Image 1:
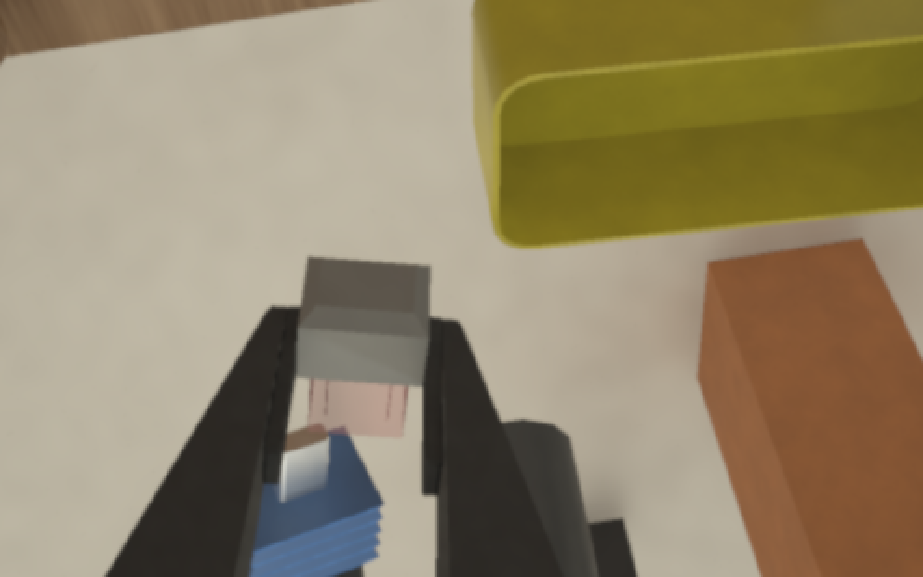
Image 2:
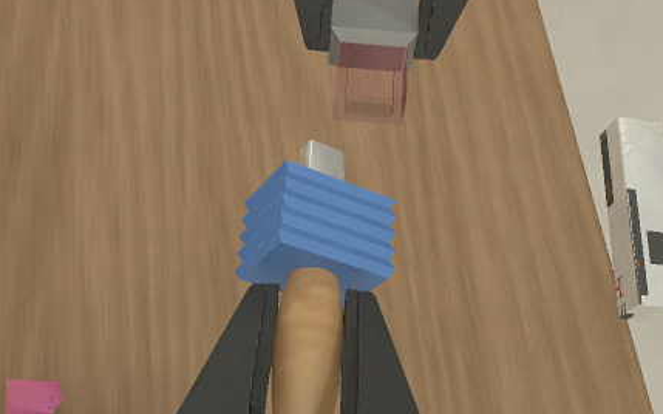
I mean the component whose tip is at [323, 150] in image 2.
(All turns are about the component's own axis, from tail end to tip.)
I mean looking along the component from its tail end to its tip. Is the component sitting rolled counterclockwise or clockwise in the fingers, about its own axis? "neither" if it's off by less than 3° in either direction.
clockwise

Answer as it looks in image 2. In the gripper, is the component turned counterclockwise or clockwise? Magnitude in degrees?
27.0° clockwise

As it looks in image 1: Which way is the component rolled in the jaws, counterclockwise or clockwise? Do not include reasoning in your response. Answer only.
counterclockwise
